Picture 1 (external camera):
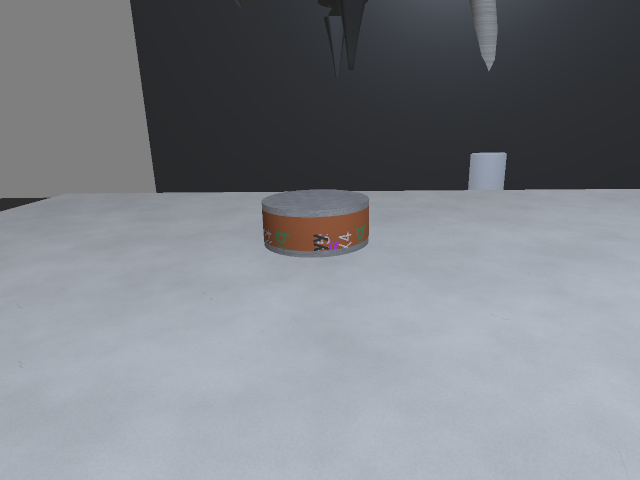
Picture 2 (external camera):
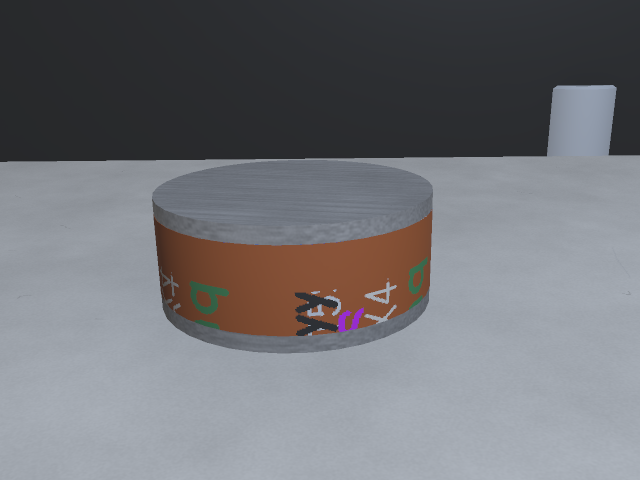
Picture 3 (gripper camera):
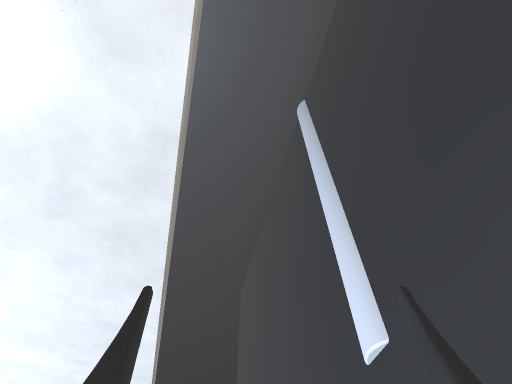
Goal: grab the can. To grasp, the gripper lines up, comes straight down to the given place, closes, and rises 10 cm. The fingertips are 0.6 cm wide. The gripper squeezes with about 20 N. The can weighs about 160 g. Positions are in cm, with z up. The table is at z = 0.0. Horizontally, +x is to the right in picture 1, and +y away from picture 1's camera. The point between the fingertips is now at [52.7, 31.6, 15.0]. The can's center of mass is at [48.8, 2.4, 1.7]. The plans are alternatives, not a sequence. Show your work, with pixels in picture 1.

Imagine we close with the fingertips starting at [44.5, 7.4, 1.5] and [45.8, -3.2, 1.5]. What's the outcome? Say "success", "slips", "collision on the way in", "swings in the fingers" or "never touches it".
Open fingertips: [270, 210] and [271, 243]
Their height above the table: 1.5 cm
Way in: clear.
The fingers overlap it by 2.0 cm from their tips.
They meet a corner or a slope.
That's too steep for friction to hold.
Answer: slips

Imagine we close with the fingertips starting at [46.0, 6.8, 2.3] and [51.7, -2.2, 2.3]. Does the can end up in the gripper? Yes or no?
Open fingertips: [285, 203] and [357, 227]
Their height above the table: 2.3 cm
Way in: clear.
The fingers overlap it by 1.2 cm from their tips.
Width at the pads: 8.4 cm
Once gripped, the pads press on it head-on.
Weight: about 160 g
Center of mass: [315, 220], 0.1 cm horizontally from the middle of where it's gripped
The pads can hold that.
Answer: Yes

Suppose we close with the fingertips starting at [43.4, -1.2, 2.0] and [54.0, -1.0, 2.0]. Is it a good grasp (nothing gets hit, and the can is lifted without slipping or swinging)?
Open fingertips: [241, 230] and [386, 225]
Their height above the table: 2.0 cm
Way in: clear.
The fingers overlap it by 1.5 cm from their tips.
They meet a corner or a slope.
That's too steep for friction to hold.
Answer: No.

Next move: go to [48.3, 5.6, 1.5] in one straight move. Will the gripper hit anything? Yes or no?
Path of the gripper's tip: [343, 73] to [311, 214]
Height above the table: 15.0 cm to 1.5 cm
After 25.3 cm, a finger hits the can at [328, 195].
Answer: Yes

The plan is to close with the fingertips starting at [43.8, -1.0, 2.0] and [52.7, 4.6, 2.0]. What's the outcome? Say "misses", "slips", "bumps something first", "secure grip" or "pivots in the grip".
Open fingertips: [246, 229] and [362, 209]
Their height above the table: 2.0 cm
Way in: clear.
The fingers overlap it by 1.5 cm from their tips.
Width at the pads: 8.4 cm
Once gripped, the pads press on it head-on.
Weight: about 160 g
Center of mass: [315, 220], 0.3 cm horizontally from the middle of where it's gripped
The pads can hold that.
Answer: secure grip

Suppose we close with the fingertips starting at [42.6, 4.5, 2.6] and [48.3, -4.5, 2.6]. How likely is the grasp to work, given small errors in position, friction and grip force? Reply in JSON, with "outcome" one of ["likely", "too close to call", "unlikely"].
Open fingertips: [243, 206] and [307, 233]
Their height above the table: 2.6 cm
Way in: clear.
The fingers overlap it by 0.9 cm from their tips.
They meet a corner or a slope.
That's too steep for friction to hold.
Answer: {"outcome": "unlikely"}

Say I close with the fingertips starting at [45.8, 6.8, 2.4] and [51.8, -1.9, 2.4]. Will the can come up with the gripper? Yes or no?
Open fingertips: [283, 202] and [357, 224]
Their height above the table: 2.4 cm
Way in: clear.
The fingers overlap it by 1.1 cm from their tips.
Width at the pads: 8.4 cm
Once gripped, the pads press on it head-on.
Weight: about 160 g
Center of mass: [315, 220], 0.2 cm horizontally from the middle of where it's gripped
The pads can hold that.
Answer: Yes

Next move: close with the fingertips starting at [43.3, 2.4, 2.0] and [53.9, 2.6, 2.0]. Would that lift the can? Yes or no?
Open fingertips: [247, 218] and [378, 214]
Their height above the table: 2.0 cm
Way in: clear.
The fingers overlap it by 1.5 cm from their tips.
Width at the pads: 8.4 cm
Once gripped, the pads press on it head-on.
Weight: about 160 g
Center of mass: [315, 220], 0.2 cm horizontally from the middle of where it's gripped
The pads can hold that.
Answer: Yes
